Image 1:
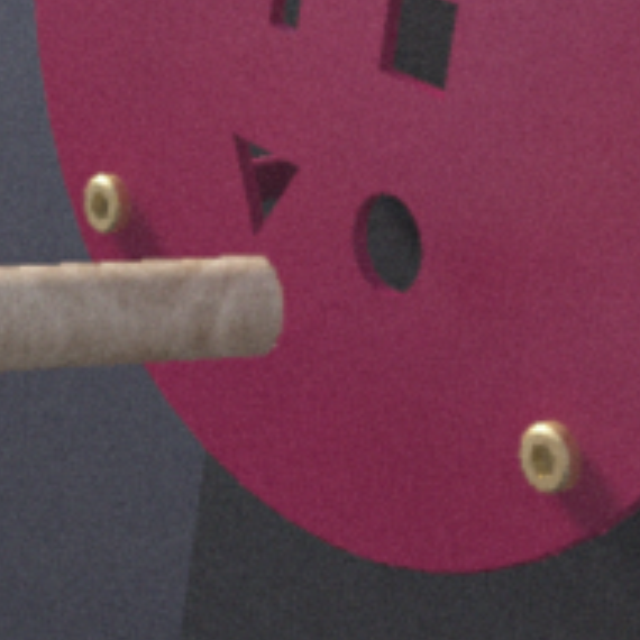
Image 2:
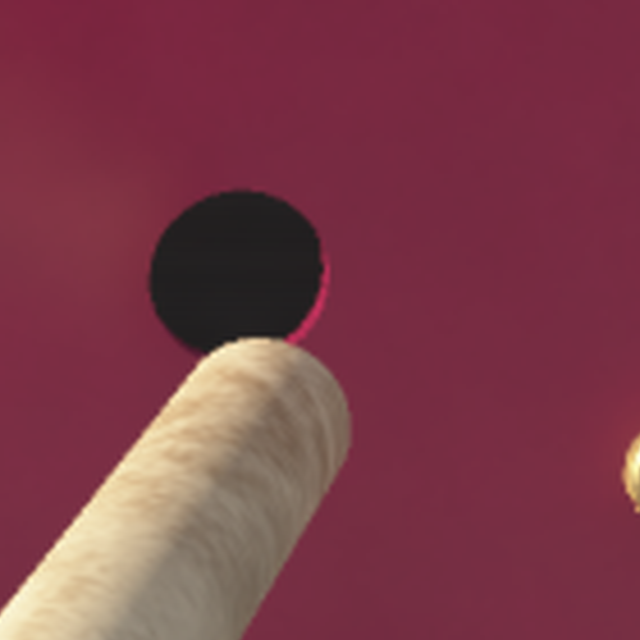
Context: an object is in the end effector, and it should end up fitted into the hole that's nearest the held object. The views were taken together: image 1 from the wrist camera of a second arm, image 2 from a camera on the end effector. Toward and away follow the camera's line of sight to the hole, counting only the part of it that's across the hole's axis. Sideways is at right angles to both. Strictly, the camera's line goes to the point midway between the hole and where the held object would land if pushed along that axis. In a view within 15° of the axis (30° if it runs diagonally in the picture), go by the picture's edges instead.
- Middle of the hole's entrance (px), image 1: x=386, y=244
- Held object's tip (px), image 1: x=267, y=305
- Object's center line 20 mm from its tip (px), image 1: x=53, y=316
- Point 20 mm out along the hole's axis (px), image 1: x=221, y=276
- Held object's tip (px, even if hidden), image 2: x=266, y=420
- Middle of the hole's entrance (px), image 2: x=239, y=278
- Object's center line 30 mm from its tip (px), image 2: x=128, y=622
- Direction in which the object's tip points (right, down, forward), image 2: [0.20, -0.18, 0.96]
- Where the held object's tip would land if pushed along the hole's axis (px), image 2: x=233, y=346
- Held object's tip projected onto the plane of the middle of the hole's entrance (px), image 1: x=380, y=282

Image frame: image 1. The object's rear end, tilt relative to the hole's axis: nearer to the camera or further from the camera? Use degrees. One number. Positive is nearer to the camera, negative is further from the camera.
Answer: -17

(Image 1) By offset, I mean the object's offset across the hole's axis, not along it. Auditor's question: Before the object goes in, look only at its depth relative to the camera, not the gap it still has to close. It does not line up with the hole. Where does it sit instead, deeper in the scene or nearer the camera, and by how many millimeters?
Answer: Deeper in the scene, 2.0 mm

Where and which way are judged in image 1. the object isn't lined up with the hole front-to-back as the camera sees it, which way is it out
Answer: back, away from the camera

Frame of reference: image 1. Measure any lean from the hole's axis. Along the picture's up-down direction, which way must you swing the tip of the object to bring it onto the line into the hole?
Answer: Upward

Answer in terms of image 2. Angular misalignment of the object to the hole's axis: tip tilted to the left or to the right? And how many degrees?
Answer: Right, 17 deg

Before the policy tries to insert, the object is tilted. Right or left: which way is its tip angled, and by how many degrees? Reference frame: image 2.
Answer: Right, 17 degrees
